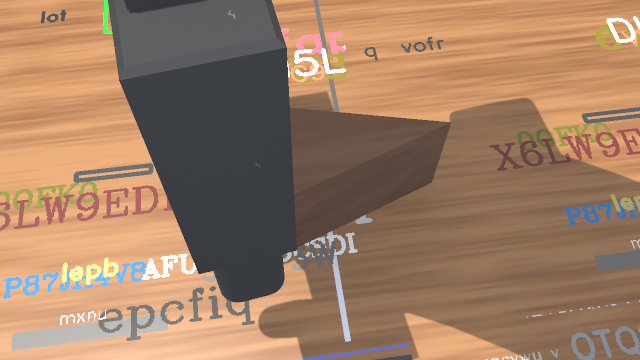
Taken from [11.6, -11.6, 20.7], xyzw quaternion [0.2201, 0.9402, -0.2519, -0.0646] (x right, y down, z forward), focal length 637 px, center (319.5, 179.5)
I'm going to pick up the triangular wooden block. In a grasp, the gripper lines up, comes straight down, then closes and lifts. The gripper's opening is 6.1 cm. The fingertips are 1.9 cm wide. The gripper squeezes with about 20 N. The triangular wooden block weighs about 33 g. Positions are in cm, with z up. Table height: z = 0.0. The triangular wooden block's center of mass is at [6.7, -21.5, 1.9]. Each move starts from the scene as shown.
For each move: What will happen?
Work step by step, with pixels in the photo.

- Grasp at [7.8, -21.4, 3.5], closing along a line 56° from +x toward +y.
Open fingertips: [266, 253] and [297, 89]
Their height above the table: 3.5 cm
Way in: clear.
The fingers overlap it by 0.4 cm from their tips.
Width at the pads: 3.9 cm
Once gripped, the pads press on it about 15° from head-on.
Weight: about 33 g
Center of mass: [313, 175], 1.1 cm horizontally from the middle of where it's gripped
The pads can hold that.
Answer: It's held firmly, and lifts cleanly.

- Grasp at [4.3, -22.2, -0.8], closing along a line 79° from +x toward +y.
Open fingertips: [338, 113] and [383, 243]
Their height above the table: -0.8 cm
Way in: a finger hits the table at [366, 249].
Answer: A finger hits the table on the way in.

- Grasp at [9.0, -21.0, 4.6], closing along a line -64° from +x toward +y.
Open fingertips: [174, 120] and [333, 230]
Their height above the table: 4.6 cm
Way in: clear.
Between the pads: nothing. They close 0.7 cm short of it.
Answer: The fingers miss it, and close on air.

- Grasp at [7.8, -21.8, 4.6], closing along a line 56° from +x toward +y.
Open fingertips: [259, 227] and [292, 60]
Their height above the table: 4.6 cm
Way in: clear.
Between the pads: nothing. They close 0.7 cm short of it.
Answer: The fingers miss it, and close on air.

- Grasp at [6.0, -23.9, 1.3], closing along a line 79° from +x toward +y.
Open fingertips: [280, 64] and [321, 196]
Their height above the table: 1.3 cm
Way in: a finger hits the triangular wooden block at [300, 178].
Answer: A finger hits the triangular wooden block on the way in.
